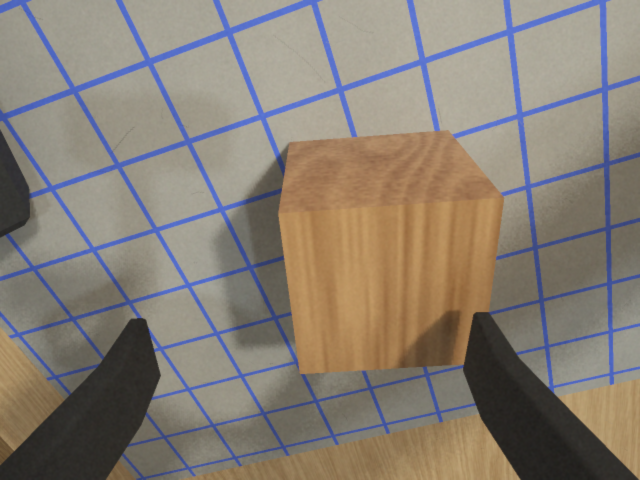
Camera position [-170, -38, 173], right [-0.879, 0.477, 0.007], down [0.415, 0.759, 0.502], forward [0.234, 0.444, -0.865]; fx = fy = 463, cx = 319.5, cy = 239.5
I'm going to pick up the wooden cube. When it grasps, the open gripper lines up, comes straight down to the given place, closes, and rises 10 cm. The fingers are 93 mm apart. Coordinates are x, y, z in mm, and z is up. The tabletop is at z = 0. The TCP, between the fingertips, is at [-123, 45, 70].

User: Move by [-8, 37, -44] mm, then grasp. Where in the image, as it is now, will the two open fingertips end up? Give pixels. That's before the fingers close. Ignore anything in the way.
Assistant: [258, 325] and [485, 321]

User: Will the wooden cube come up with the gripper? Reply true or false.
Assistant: false
